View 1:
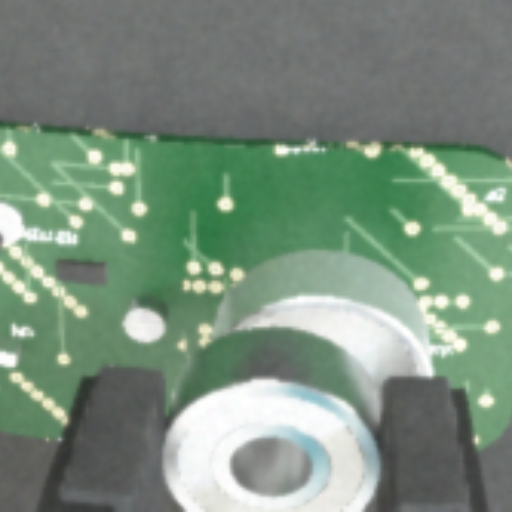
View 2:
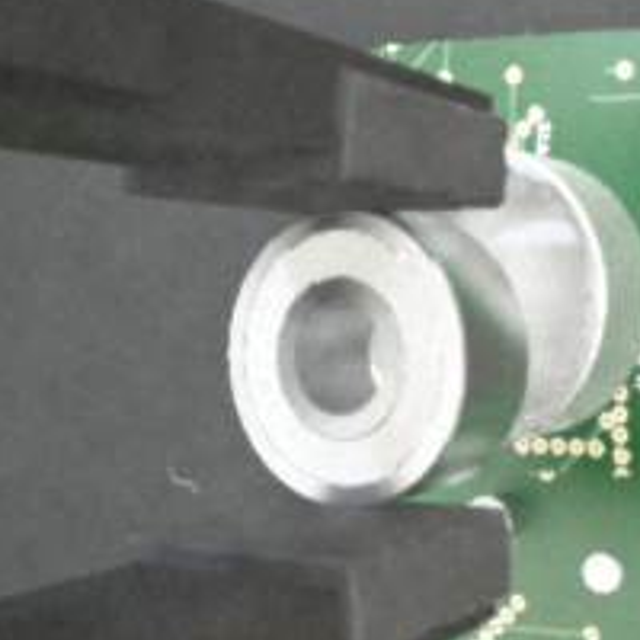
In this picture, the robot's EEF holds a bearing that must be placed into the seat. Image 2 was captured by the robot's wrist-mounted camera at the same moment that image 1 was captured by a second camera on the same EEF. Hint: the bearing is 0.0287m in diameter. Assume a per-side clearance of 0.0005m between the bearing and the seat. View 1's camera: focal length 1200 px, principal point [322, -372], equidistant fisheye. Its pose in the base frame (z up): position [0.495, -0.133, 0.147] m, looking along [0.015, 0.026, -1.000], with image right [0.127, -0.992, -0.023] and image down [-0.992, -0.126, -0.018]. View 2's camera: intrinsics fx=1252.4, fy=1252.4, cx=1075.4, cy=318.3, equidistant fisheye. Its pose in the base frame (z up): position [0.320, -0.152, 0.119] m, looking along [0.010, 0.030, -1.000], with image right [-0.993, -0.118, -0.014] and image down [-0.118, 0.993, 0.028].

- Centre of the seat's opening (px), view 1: [318, 391]
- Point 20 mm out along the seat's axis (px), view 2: [371, 299]
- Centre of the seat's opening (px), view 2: [467, 297]
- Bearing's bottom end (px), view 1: [275, 408]
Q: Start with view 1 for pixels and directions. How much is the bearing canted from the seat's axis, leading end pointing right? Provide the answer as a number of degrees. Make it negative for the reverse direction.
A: -1
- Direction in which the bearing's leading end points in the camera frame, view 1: [0.01, 0.02, 1.00]
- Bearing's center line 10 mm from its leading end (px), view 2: [360, 357]
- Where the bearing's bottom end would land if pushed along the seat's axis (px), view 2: [448, 349]
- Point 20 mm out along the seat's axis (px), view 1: [314, 473]
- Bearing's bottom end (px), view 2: [411, 353]
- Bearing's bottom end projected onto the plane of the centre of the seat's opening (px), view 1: [278, 376]
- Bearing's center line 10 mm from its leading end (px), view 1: [272, 449]
